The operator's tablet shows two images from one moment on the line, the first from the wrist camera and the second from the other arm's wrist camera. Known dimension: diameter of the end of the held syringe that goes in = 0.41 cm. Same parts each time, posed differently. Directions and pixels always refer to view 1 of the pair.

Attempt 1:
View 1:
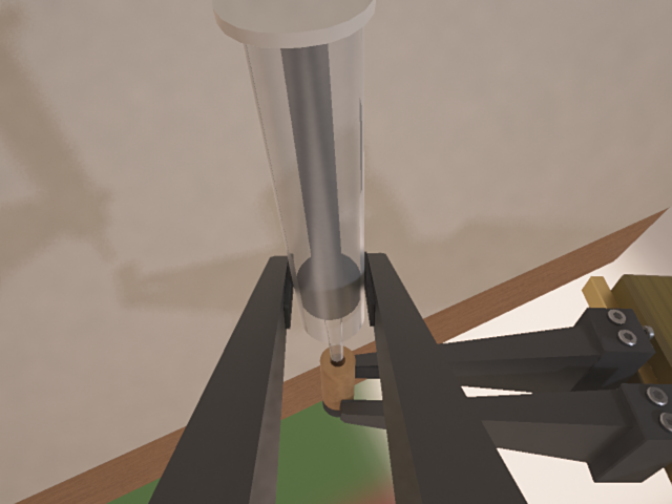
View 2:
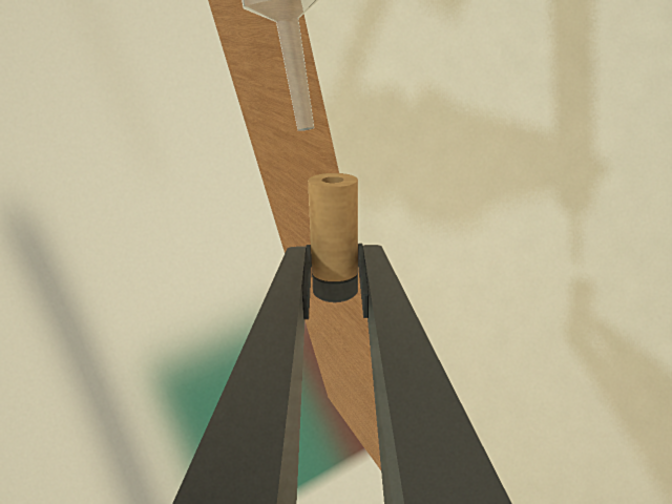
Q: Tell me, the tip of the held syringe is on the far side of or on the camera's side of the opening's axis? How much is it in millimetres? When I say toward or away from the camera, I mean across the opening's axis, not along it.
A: Camera's side, 5.0 mm
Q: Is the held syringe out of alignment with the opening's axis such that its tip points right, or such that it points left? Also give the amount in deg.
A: Right, 2°
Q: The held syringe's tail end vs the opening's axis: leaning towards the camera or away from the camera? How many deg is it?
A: Towards, 8°
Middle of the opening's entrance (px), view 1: (337, 360)
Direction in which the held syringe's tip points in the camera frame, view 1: [0.05, 0.59, 0.81]

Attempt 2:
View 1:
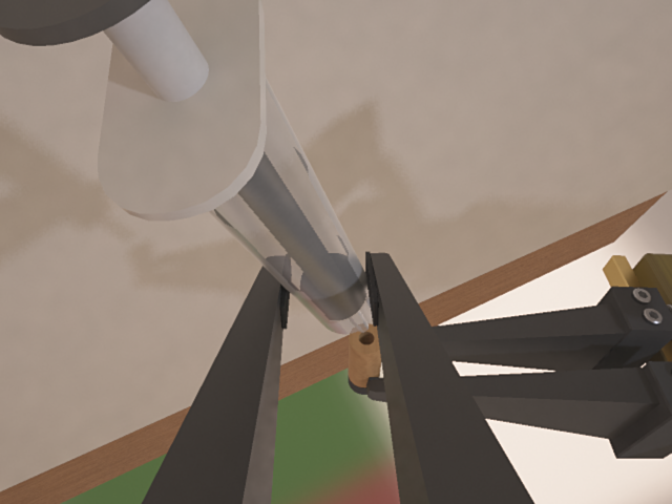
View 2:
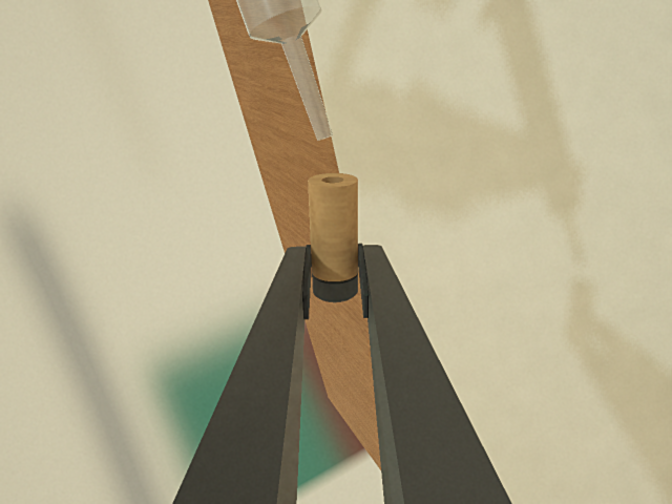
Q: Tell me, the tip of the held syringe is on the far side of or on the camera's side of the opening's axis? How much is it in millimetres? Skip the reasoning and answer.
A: Camera's side, 1.5 mm
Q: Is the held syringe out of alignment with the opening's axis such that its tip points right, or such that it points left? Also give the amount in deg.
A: Right, 11°
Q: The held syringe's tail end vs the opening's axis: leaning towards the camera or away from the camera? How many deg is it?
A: Towards, 20°
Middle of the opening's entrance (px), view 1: (366, 338)
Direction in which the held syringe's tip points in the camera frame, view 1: [0.22, 0.37, 0.90]

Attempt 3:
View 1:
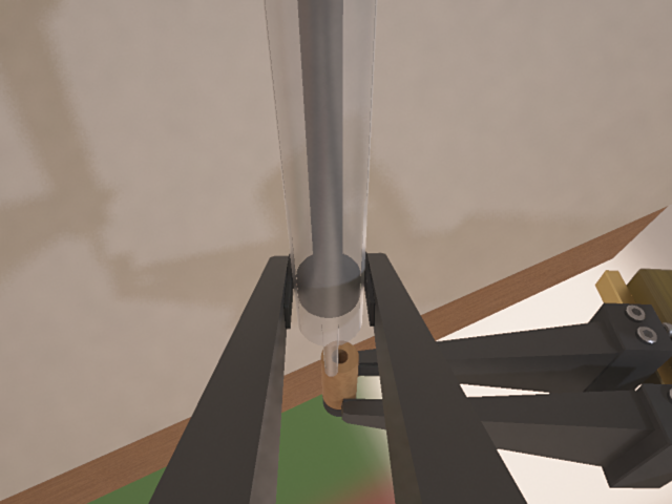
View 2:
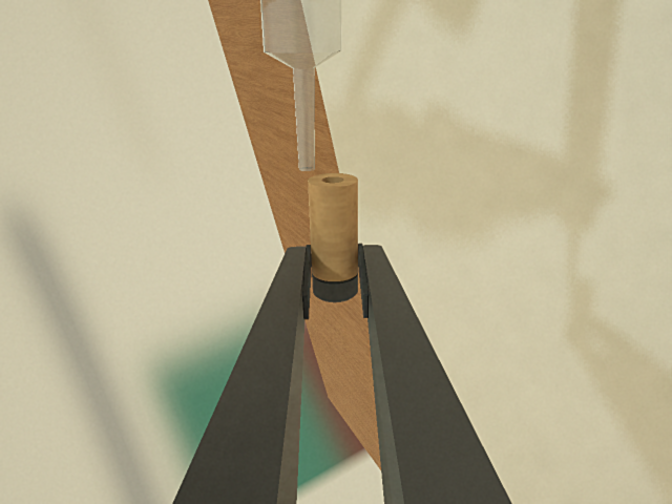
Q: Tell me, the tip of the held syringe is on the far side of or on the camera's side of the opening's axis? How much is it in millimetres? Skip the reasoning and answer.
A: Camera's side, 5.3 mm
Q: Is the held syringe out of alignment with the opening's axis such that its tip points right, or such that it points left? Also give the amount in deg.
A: 0°
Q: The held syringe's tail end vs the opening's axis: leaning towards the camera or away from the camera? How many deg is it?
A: Away, 1°
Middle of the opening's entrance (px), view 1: (339, 356)
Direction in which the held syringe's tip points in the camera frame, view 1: [0.01, 0.69, 0.72]
